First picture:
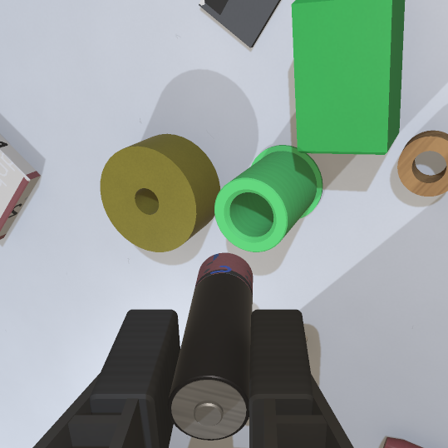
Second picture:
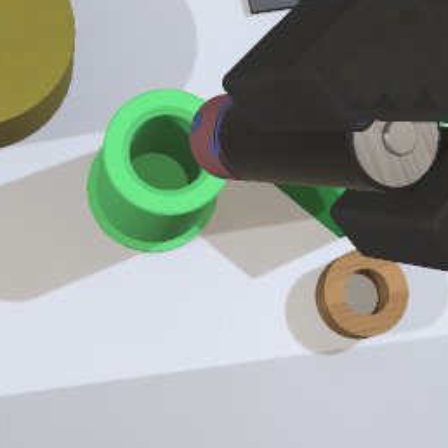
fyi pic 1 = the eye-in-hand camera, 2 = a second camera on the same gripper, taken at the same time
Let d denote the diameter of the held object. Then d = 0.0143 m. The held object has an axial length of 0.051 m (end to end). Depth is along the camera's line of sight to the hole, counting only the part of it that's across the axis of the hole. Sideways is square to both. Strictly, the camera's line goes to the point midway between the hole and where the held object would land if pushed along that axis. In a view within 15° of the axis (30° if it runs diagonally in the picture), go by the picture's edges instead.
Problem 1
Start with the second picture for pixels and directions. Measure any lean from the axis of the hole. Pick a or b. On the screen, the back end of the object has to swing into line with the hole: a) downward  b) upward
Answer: b

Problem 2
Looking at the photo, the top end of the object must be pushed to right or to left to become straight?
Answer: left

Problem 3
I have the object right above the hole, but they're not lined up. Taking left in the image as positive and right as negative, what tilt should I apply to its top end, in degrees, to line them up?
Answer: 17°

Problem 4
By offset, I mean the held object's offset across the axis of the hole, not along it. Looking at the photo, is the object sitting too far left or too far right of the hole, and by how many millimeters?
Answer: Too far right, 6.1 mm

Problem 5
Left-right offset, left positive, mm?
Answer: -6.1 mm

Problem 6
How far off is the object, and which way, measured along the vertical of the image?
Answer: 6.7 mm toward the bottom

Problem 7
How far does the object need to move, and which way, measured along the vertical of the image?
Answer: 6.7 mm toward the top

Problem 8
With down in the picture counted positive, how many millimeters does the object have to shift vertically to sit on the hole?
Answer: -6.7 mm
